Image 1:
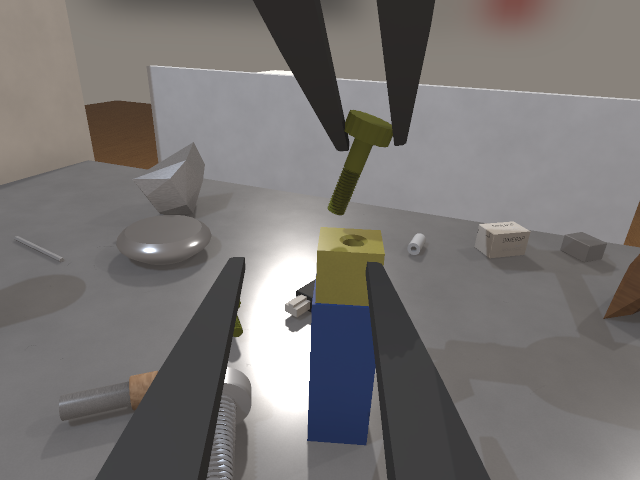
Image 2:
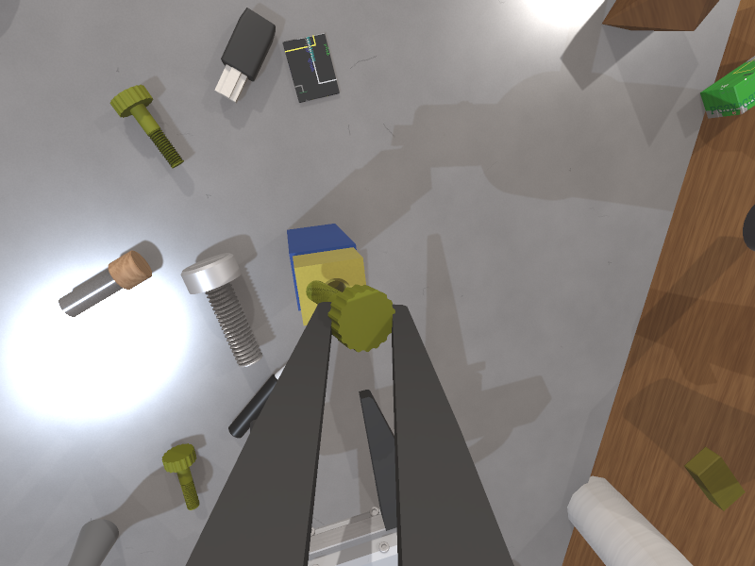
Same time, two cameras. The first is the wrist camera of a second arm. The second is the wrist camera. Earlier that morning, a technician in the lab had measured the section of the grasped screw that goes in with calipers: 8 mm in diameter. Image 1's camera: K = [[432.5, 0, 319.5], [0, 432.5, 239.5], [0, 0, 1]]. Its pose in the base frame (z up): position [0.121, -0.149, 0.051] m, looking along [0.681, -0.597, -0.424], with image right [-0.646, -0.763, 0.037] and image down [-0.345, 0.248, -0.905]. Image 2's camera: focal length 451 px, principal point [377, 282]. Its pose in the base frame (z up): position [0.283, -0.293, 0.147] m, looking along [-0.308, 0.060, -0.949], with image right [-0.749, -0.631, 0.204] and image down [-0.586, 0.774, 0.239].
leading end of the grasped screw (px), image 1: [335, 211]
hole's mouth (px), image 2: [336, 292]
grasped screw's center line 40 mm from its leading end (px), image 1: [372, 121]
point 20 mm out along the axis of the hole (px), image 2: [343, 307]
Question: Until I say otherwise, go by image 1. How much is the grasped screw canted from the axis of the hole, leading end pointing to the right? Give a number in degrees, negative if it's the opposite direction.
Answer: -18
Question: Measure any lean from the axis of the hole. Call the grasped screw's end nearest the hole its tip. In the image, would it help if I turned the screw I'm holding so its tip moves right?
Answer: Yes
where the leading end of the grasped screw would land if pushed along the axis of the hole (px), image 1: [334, 234]
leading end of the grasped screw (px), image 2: [315, 290]
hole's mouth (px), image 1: [353, 240]
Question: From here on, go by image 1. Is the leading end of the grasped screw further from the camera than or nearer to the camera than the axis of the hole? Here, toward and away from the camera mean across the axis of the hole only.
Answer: further
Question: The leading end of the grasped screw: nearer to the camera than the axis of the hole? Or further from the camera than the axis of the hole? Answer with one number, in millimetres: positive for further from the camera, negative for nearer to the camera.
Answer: 5.1
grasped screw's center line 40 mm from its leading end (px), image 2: [366, 320]
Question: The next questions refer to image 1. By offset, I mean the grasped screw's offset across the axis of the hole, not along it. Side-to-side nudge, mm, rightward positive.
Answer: 8.5 mm
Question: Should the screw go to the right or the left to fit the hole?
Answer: It should go to the right.
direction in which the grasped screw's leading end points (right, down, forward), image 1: [-0.33, 0.83, 0.44]
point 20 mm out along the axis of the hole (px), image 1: [357, 195]
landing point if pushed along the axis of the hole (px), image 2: [313, 283]
